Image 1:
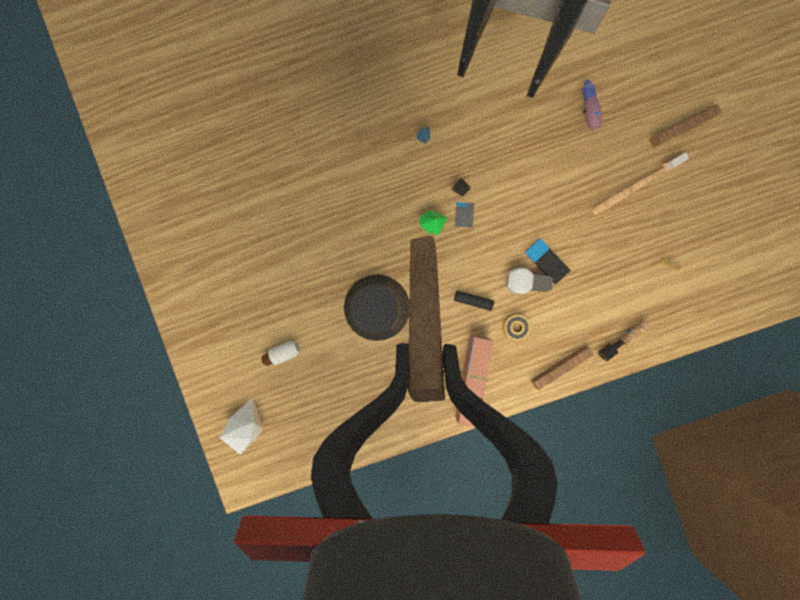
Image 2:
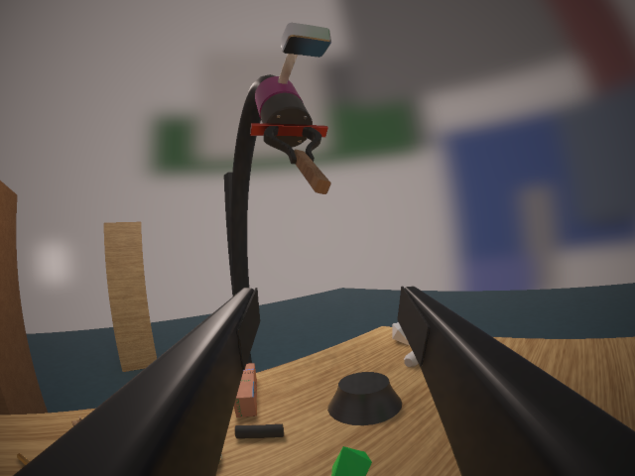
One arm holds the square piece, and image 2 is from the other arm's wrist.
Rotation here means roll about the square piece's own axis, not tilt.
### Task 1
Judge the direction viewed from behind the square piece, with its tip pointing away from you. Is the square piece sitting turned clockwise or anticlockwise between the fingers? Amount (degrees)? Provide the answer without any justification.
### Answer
13° anticlockwise

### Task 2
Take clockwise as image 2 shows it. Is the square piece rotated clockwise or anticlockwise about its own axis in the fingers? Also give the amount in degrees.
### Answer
13° clockwise

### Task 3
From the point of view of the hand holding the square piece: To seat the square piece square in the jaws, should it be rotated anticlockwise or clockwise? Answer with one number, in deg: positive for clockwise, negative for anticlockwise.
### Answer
13
